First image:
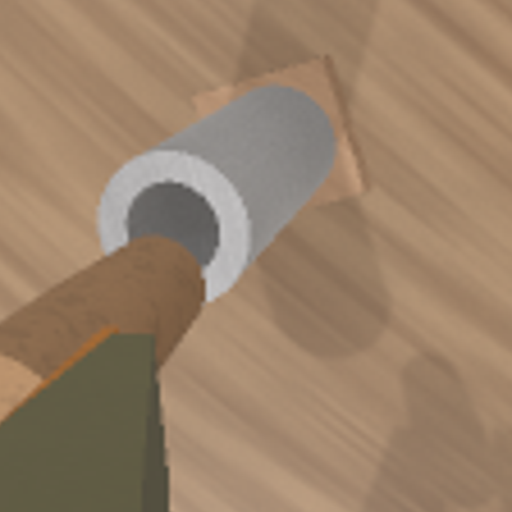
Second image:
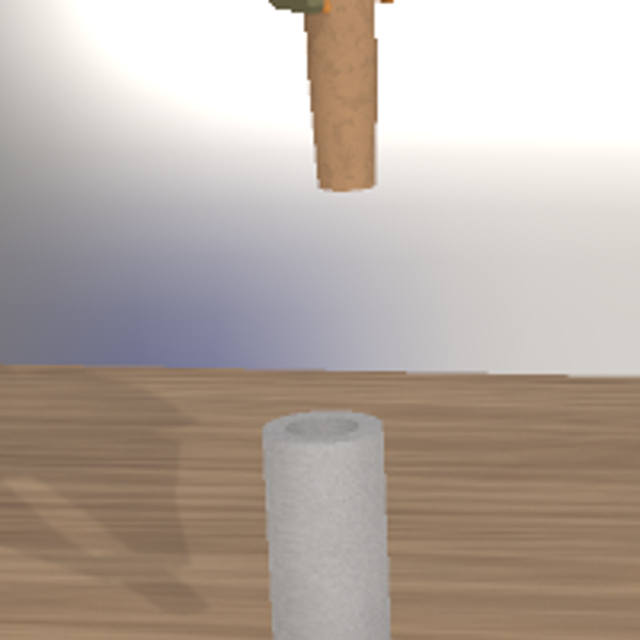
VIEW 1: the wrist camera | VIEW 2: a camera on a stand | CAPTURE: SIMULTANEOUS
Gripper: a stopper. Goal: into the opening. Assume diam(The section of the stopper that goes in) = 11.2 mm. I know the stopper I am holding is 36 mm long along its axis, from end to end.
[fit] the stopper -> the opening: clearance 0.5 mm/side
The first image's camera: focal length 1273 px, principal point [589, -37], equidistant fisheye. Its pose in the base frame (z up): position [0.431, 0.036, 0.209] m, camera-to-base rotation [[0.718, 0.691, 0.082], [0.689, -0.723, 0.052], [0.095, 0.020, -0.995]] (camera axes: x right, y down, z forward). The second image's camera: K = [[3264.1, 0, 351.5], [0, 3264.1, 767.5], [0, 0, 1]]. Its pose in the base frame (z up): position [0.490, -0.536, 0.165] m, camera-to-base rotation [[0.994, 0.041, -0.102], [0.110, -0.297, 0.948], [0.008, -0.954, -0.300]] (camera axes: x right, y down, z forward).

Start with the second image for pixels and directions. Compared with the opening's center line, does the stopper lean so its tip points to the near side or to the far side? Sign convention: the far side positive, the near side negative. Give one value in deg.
0
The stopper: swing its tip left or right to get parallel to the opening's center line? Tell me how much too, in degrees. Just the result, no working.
0°
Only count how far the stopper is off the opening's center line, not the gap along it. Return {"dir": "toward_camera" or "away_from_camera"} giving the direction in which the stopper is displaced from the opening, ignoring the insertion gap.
{"dir": "away_from_camera"}
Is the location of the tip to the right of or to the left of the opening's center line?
right
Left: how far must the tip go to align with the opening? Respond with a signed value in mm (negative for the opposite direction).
+5.7
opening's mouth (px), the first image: [172, 230]
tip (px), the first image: [157, 284]
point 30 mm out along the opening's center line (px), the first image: [84, 302]
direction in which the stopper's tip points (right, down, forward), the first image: [-0.01, -0.04, 1.00]
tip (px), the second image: [347, 185]
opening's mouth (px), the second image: [322, 427]
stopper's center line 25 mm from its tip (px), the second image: [340, 29]
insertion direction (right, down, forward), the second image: [0.04, 0.93, 0.36]
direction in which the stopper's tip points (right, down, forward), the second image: [0.04, 0.93, 0.36]
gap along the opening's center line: 37.3 mm
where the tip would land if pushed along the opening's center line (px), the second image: [356, 409]
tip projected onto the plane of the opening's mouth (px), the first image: [254, 195]
